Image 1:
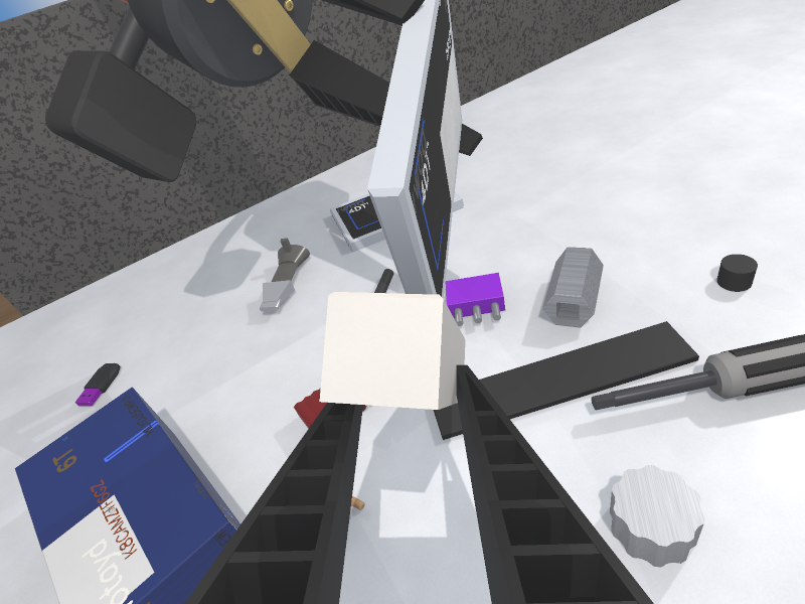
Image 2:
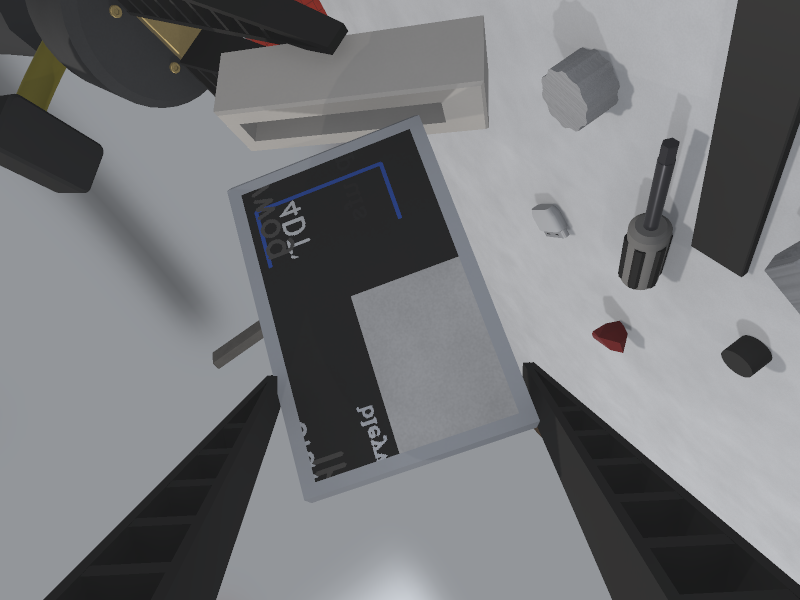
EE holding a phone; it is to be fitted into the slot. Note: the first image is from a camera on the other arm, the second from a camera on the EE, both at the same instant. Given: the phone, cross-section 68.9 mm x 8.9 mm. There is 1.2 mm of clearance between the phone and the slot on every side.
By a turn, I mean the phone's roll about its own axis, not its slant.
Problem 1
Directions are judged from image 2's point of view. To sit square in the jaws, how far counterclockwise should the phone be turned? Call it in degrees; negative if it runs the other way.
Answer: -9
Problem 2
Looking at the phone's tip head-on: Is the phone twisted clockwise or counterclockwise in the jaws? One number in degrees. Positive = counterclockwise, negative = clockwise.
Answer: -9
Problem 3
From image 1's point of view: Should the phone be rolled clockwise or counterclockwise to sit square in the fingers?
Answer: Counterclockwise
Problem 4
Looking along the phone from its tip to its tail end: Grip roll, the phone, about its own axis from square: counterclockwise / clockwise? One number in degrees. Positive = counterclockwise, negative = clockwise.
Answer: -9
